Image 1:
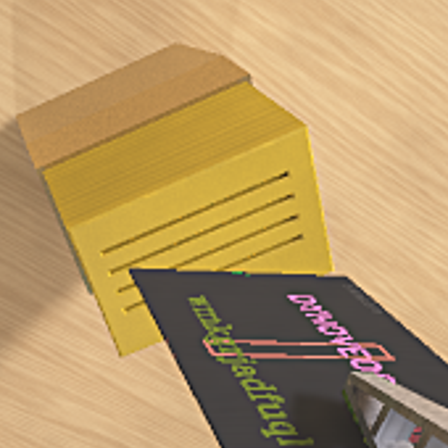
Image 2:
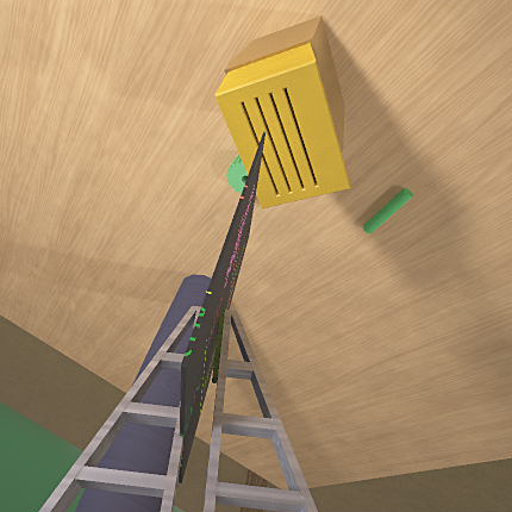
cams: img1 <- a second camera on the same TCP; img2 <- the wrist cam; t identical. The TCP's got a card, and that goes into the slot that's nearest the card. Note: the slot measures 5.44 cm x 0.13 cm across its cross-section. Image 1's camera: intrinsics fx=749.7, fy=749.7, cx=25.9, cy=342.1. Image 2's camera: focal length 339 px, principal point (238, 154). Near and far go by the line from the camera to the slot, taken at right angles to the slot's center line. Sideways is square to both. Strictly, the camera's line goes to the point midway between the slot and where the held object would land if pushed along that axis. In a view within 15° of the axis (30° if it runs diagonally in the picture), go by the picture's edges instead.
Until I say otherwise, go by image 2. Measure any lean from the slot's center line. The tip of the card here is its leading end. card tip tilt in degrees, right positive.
5
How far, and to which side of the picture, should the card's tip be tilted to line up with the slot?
5° to the left
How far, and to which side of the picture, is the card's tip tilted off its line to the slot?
5° to the right
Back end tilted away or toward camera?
away
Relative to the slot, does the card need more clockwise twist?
No.
